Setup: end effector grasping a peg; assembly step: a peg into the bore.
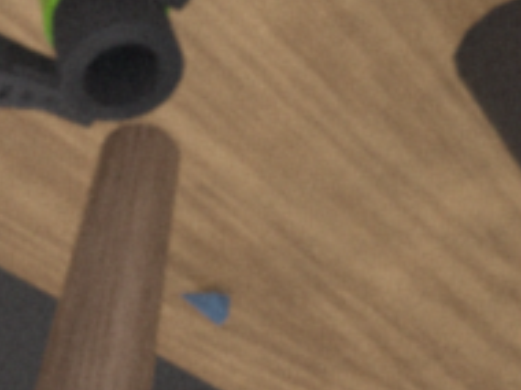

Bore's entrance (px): (122, 76)
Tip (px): (139, 156)
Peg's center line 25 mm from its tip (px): (124, 231)
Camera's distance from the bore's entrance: 18.0 cm
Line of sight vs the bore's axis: 39.5°
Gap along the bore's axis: 19 mm
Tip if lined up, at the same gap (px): (138, 135)
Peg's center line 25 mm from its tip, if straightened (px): (164, 247)
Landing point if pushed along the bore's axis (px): (123, 97)
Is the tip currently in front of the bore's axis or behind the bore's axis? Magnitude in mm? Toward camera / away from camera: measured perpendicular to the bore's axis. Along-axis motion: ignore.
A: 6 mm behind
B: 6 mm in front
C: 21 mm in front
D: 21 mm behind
A
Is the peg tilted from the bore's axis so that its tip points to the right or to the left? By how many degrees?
14.4° right
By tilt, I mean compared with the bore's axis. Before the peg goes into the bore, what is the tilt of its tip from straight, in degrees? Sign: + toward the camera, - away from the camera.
-13.3°
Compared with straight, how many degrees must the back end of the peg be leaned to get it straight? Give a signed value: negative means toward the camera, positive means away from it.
+13.3°
